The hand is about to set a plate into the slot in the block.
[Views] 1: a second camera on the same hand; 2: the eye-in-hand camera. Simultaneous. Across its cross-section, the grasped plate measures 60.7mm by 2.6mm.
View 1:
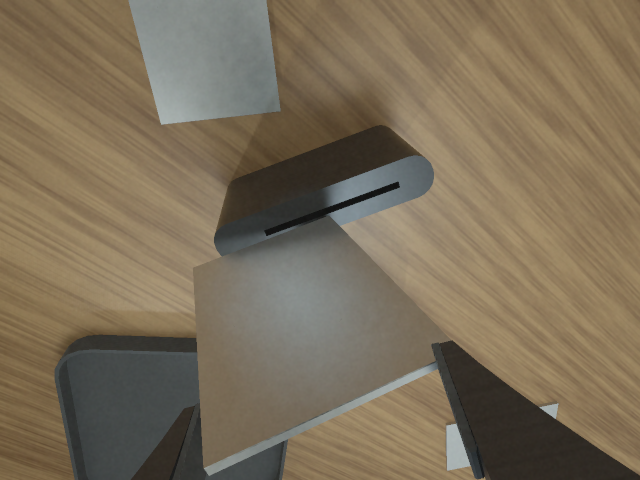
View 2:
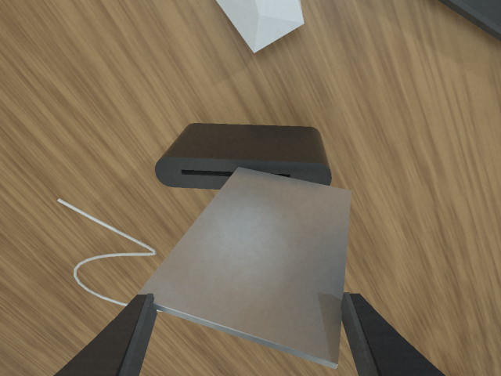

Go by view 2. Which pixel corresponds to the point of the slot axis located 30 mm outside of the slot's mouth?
(226, 202)

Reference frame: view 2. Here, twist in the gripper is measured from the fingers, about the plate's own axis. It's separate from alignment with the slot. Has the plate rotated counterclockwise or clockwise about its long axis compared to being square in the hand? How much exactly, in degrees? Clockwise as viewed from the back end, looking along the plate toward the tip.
Clockwise, 4°

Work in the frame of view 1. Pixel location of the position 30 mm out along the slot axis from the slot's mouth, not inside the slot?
(342, 241)

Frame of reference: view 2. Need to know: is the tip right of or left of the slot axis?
Right

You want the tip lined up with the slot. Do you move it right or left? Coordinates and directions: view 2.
Left

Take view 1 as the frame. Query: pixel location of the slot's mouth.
(331, 209)

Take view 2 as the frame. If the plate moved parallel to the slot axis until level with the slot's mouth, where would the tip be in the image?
(292, 174)

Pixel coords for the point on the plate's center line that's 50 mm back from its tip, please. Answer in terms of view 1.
(291, 304)

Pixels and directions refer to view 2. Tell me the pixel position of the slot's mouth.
(234, 174)

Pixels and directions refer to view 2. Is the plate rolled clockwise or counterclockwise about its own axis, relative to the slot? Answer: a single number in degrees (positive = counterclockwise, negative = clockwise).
-4

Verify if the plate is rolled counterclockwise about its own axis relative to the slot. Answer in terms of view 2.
No

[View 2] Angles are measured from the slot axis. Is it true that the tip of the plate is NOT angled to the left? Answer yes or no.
yes

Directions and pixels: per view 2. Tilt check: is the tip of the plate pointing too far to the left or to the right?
right

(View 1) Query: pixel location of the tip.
(263, 243)

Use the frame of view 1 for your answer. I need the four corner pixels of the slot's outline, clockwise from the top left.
(263, 230), (398, 181), (400, 187), (266, 236)

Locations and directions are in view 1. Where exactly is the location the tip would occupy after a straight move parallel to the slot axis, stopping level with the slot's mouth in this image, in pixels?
(264, 236)

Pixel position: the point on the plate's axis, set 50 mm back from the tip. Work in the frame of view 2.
(268, 236)

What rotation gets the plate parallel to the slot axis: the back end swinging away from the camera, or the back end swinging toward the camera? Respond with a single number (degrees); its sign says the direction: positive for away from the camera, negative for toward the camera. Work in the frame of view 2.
-1

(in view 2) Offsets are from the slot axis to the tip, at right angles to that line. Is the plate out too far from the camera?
No

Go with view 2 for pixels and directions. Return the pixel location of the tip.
(292, 180)

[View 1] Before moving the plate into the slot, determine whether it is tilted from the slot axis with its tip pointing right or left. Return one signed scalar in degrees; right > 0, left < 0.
-11

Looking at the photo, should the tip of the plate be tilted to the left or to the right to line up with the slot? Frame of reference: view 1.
To the right.

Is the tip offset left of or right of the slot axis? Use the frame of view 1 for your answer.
Left

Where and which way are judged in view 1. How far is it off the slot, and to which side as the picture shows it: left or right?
30.4 mm to the left
